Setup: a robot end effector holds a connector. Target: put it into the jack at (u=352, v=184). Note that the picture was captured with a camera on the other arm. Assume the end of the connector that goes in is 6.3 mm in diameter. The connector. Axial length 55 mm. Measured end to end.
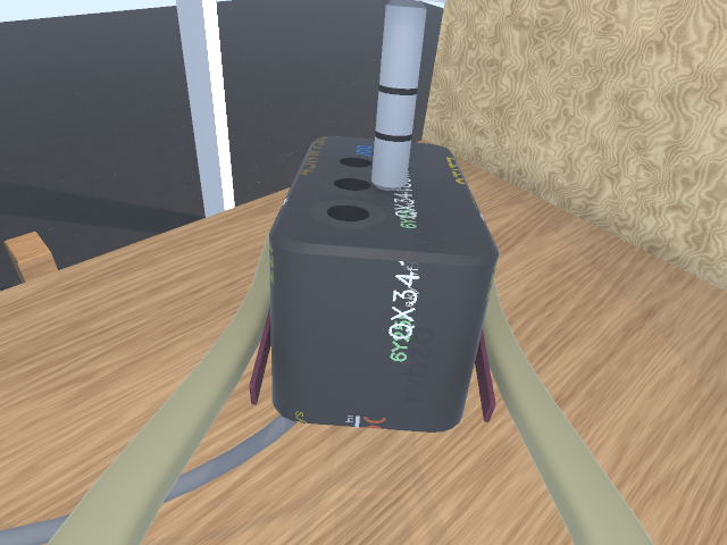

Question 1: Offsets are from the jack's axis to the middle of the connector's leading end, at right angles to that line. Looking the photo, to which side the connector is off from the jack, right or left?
Right
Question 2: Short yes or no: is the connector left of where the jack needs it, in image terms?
No
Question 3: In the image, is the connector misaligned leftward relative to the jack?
No
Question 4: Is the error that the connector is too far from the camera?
No
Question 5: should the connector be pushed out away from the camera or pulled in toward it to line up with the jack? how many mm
pushed out away from the camera, 2 mm
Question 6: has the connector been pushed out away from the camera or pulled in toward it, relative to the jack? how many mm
pulled in toward the camera, 2 mm
